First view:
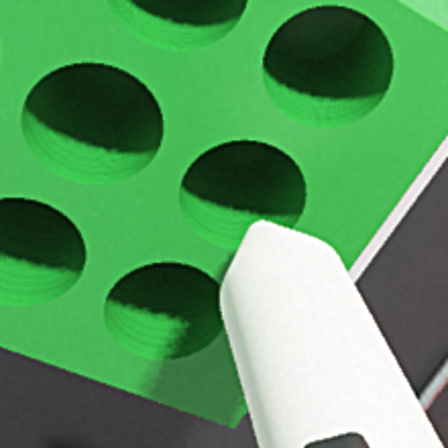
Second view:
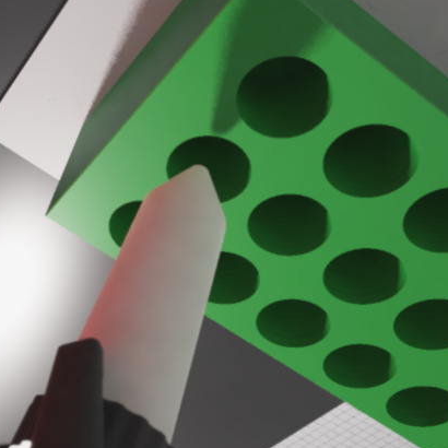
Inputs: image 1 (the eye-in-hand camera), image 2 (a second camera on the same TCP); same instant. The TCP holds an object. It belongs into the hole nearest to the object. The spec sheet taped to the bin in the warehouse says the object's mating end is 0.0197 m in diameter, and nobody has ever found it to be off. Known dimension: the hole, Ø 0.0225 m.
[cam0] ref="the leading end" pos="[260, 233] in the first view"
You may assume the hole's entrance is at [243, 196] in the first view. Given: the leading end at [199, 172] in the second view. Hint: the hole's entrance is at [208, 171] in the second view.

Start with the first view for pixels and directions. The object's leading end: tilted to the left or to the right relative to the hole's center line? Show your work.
Leading end at [260, 233]
30 mm back along its center line: [303, 338]
If it were straight, that would be at [266, 349]
The difference has a component of 37.1 px to the right
At about 7.12 px/mm, that's 37.1 / 7.12 = 5.2 mm
Its rear end leans asin(5.2 / 30) = 10° that way, so its leading end points to the left
=> Left
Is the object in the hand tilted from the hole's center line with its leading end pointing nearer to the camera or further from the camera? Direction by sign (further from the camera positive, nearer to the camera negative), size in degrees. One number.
2
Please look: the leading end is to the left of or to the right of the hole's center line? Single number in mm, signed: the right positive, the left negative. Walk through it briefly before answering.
Leading end at [260, 233], hole at [243, 196]
Gap along the axis ≈ 6.6 mm
Pushed straight in, it lands at [259, 214]
Its miss has a component of 14.8 px to the right
Scale that way ≈ 5.64 px/mm
Offset = 14.8 / 5.64 = 2.6 mm
=> 2.6
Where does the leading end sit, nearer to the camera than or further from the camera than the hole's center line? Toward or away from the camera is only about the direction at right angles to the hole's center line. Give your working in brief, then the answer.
The first view: leading end at [260, 233], hole at [243, 196]
The second view: leading end at [199, 172], hole at [208, 171]
Let g be the gap along the axis, d the offset away from the first view's camera, and s the offset to the right in the first view
s ≈ 2.6 mm
In the first view it looks 6.6 mm out along the axis: 0.5 g + 0.87 d - 0.02 s = 6.6
In the second view it looks 0.6 mm out along the axis: 0.59 g - 0.8 d - 0.08 s = 0.6
Solving: g = 6.6 mm, d = 3.9 mm
=> Further
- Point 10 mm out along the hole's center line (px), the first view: [244, 226]
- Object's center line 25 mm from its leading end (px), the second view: [174, 240]
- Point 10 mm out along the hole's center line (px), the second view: [207, 194]
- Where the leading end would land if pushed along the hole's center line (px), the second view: [200, 158]
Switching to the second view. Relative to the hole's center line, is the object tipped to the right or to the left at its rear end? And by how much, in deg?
Left, 10 degrees
